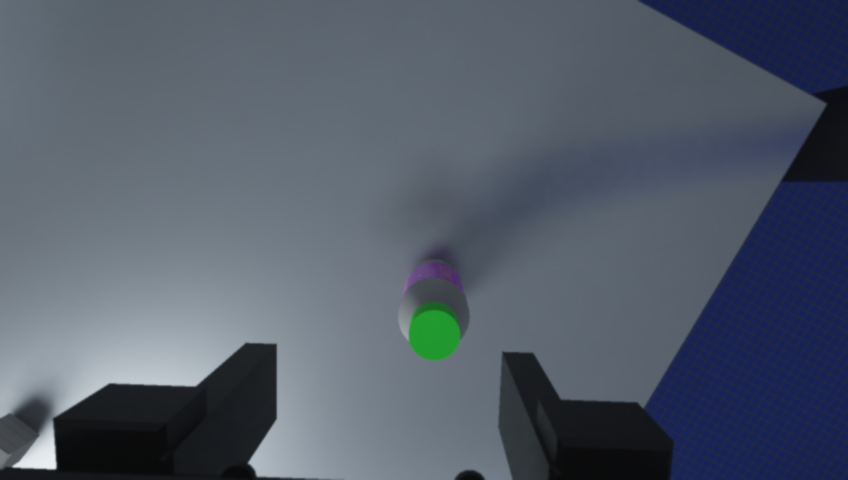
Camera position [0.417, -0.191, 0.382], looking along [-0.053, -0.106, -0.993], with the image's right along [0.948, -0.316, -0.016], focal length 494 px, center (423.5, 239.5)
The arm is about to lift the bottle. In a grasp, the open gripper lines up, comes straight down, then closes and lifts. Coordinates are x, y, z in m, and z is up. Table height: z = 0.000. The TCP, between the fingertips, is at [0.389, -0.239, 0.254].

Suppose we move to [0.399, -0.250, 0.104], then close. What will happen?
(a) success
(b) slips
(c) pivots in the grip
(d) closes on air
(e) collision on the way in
b

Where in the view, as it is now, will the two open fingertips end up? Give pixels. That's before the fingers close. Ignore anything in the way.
[382, 287] and [486, 291]
